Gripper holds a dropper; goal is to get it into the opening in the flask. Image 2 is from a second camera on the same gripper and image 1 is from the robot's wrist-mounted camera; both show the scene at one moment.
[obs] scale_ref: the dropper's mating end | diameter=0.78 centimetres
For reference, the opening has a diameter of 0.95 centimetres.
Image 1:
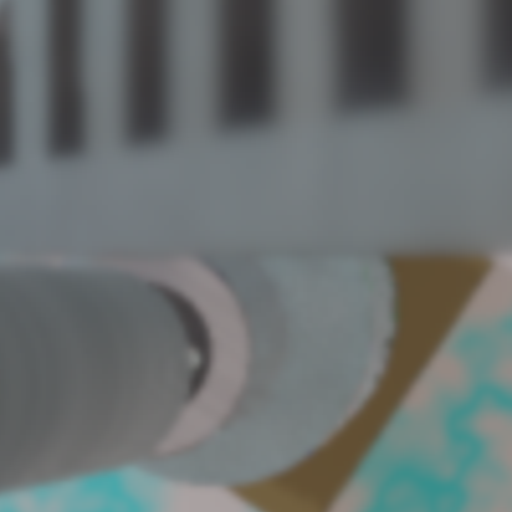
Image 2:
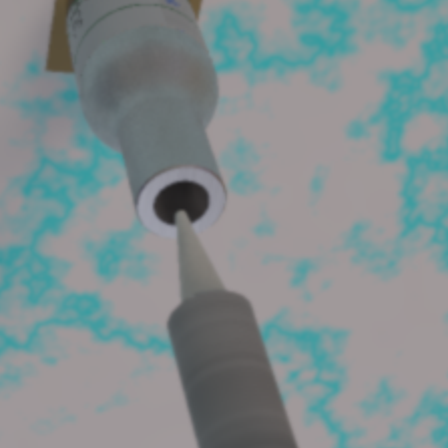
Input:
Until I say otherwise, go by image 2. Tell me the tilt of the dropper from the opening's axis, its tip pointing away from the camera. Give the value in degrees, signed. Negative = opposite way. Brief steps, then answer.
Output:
Tip at (180,214)
30 mm back along its center line: (224,370)
If it were straight, that would be at (220,350)
The difference has a component of 21.4 px farther from the camera
At about 4.97 px/mm, that's 21.4 / 4.97 = 4.3 mm
Its rear end leans asin(4.3 / 30) = 8° that way, so its tip points closer to the camera
Answer: -8

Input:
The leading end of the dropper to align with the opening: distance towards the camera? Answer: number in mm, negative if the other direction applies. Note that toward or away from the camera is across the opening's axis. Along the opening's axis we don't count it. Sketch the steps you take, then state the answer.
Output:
Tip at (180,214), opening at (181,203)
Gap along the axis ≈ 7.4 mm
Pushed straight in, it lands at (172,186)
Its miss has a component of 19.5 px closer to the camera
Scale that way ≈ 4.87 px/mm
Offset = 19.5 / 4.87 = 4.0 mm
Answer: -4.0

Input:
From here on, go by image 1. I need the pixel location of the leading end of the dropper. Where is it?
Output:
(187,358)

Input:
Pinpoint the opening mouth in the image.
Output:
(144,350)

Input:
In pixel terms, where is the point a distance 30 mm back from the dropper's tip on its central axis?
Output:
(38,373)

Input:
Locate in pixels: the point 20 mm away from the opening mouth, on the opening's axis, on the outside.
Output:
(94,370)

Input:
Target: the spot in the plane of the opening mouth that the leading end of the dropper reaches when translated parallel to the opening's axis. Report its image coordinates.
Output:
(203,352)

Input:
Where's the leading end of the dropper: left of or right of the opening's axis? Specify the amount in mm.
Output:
Right, 4.1 mm

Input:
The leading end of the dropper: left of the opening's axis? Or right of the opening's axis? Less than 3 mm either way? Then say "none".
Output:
Right

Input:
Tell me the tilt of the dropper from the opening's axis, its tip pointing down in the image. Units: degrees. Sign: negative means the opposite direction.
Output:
+2

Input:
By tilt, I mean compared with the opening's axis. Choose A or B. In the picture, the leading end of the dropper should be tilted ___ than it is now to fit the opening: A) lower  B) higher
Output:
B
